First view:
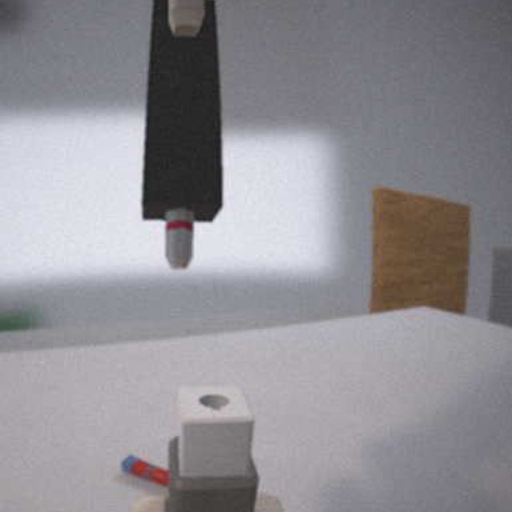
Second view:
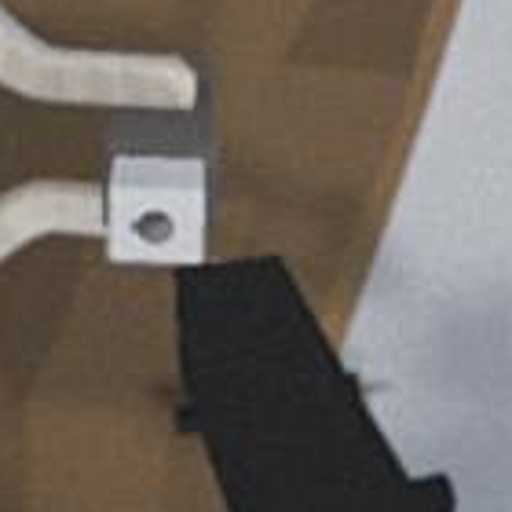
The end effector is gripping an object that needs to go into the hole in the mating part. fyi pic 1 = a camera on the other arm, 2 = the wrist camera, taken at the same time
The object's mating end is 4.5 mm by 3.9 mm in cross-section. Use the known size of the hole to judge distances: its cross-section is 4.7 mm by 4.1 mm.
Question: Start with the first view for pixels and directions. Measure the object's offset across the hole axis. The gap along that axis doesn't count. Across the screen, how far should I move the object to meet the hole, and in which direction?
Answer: 5.0 mm to the right
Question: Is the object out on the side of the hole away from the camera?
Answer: Yes
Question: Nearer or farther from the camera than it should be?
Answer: farther
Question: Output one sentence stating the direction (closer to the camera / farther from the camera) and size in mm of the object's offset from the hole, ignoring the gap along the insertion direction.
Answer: The object is 5.0 mm farther from the camera.
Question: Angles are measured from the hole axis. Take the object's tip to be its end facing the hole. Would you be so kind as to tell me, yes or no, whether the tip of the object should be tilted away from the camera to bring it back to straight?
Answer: Yes
